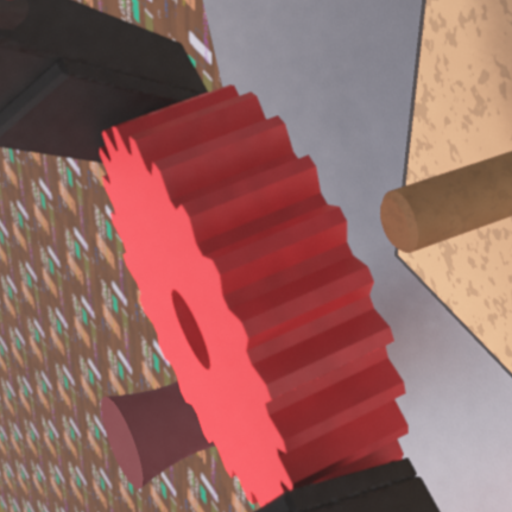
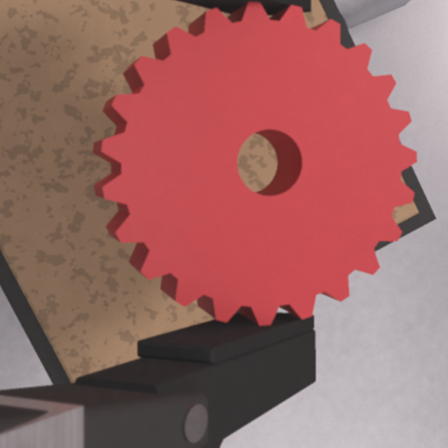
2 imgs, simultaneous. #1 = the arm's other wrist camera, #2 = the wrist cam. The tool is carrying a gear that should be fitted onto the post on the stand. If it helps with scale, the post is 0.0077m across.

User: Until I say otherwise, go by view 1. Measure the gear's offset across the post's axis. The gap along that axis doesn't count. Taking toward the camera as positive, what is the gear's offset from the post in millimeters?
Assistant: -7 mm
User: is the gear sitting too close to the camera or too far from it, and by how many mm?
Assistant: too far from the camera, 7 mm
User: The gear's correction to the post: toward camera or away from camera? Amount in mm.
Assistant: Toward camera, 7 mm.
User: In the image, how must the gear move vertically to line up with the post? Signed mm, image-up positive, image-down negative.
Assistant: +3 mm
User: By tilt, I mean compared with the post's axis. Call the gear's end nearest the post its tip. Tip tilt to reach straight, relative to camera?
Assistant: 7° away from the camera.
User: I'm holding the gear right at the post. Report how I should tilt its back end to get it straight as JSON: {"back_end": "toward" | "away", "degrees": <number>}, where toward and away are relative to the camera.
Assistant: {"back_end": "toward", "degrees": 7}
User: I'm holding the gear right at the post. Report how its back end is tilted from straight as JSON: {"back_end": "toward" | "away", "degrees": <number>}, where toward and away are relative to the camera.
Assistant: {"back_end": "away", "degrees": 7}
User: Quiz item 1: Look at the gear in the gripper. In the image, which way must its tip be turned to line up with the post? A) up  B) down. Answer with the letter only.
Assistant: B
